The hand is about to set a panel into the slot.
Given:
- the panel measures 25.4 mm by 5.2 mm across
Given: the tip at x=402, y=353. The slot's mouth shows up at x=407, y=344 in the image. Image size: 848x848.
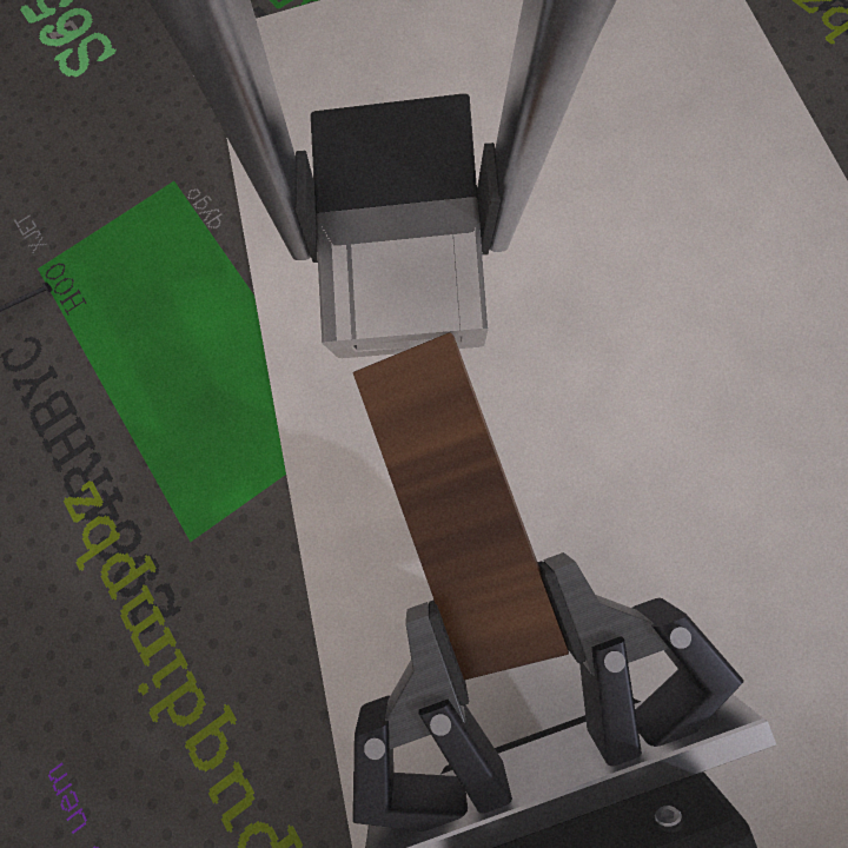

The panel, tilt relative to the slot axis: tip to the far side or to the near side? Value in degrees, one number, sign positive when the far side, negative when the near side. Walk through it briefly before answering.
If it were straight, the panel would be seen about 78° from end-on
It's seen about 80° from end-on
Its rear end leans 80 - 78 = 2° to the far side, so its tip points to the near side
Answer: -2

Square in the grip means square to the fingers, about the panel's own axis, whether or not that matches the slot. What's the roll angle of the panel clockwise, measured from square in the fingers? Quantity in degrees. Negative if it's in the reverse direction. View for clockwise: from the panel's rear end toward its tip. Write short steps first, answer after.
Across its tip, its midline runs from x=355, y=372 to x=451, y=333
Square in the fingers, that would run from x=353, y=371 to x=452, y=335
So it's rolled about 13° counterclockwise
Answer: -13

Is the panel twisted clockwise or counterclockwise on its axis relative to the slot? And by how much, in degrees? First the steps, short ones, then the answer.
Across its tip, its midline runs from x=355, y=372 to x=451, y=333
Matched to the slot, that would run from x=353, y=371 to x=452, y=334
So it's rolled about 10° counterclockwise
Answer: counterclockwise, 10 degrees

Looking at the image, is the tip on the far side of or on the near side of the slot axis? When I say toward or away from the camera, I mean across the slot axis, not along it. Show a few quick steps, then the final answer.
Tip at x=402, y=353, slot at x=407, y=344
Gap along the axis ≈ 3.7 mm
Pushed straight in, it lands at x=401, y=338
Its miss has a component of 6.4 px to the near side
Scale that way ≈ 0.97 px/mm
Offset = 6.4 / 0.97 = 6.6 mm
Answer: near side

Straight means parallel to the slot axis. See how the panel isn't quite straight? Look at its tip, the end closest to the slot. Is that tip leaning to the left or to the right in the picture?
Left

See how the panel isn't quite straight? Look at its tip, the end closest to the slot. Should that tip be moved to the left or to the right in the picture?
Right
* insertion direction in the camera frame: [-0.07, -0.99, 0.09]
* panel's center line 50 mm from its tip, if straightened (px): x=416, y=565
